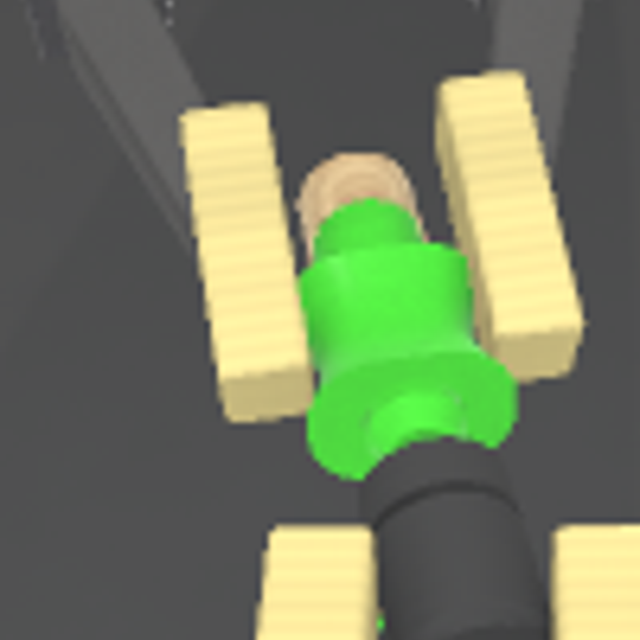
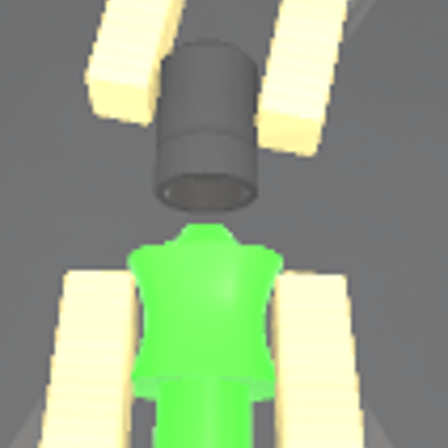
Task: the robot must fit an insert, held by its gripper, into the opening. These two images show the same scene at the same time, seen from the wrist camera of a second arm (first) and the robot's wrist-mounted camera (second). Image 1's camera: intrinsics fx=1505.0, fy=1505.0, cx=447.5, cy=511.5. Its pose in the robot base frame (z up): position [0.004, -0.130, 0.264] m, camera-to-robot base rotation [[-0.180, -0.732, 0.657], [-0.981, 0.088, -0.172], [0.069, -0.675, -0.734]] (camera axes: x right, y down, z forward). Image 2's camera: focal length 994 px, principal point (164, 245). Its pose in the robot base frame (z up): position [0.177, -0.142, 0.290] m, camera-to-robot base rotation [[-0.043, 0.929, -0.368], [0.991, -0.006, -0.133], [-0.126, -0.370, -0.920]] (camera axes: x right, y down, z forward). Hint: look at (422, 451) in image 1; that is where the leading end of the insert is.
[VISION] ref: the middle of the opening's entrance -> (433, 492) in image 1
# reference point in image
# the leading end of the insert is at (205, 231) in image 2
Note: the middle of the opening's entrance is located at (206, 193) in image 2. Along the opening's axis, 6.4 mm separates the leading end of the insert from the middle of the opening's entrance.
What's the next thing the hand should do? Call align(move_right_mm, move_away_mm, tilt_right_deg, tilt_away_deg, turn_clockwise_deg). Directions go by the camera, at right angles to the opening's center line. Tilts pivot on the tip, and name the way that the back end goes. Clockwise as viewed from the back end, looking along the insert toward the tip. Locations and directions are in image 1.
align(0.0, 0.0, 0, 0, 0)
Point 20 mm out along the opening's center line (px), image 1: (400, 370)
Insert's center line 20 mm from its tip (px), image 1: (390, 334)
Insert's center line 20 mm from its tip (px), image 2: (203, 356)
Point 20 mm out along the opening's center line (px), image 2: (204, 315)
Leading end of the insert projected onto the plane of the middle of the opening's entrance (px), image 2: (206, 193)
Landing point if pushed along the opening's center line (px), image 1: (433, 492)

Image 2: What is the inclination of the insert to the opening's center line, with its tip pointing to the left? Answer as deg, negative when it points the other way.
0
